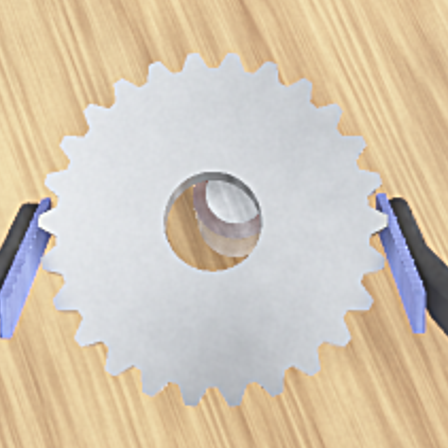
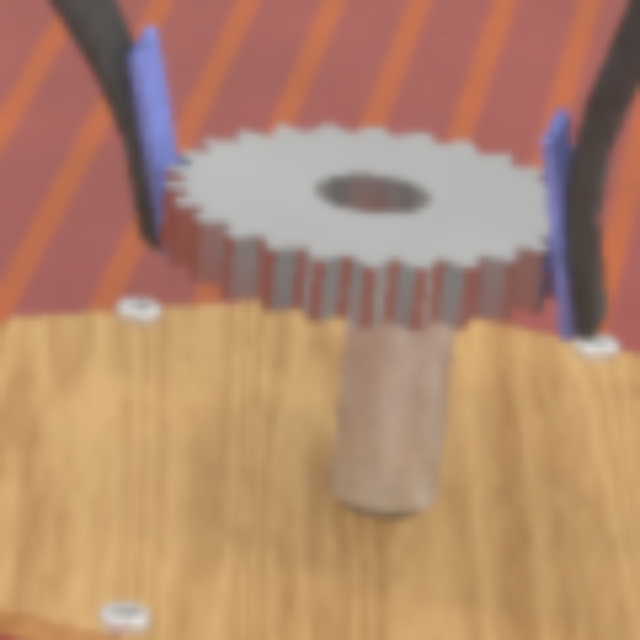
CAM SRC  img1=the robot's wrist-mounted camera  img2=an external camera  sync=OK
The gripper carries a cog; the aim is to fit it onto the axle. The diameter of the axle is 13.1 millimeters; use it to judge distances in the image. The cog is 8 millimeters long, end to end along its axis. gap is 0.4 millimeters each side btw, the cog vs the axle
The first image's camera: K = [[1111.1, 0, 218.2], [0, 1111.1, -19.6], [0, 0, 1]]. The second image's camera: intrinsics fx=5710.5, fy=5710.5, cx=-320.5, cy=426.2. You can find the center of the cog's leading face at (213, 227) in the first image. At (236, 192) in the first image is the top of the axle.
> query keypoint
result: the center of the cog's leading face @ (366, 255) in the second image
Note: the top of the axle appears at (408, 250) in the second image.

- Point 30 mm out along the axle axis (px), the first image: (237, 156)
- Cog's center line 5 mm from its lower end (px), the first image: (213, 223)
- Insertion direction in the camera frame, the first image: [0.01, 0.33, 0.94]
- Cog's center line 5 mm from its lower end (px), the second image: (370, 216)
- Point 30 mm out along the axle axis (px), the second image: (433, 10)
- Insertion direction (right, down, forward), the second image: [-0.05, 0.92, 0.38]
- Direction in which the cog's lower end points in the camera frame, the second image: [-0.05, 0.92, 0.38]
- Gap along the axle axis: 0.1 mm
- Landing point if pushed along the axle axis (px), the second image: (366, 256)
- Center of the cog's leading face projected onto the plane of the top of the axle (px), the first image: (213, 227)
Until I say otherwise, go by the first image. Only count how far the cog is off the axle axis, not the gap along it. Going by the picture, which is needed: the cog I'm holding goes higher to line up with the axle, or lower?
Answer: higher
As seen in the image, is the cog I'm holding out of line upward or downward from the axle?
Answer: downward
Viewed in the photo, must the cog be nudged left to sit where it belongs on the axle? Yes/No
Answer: No
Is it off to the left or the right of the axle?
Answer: left
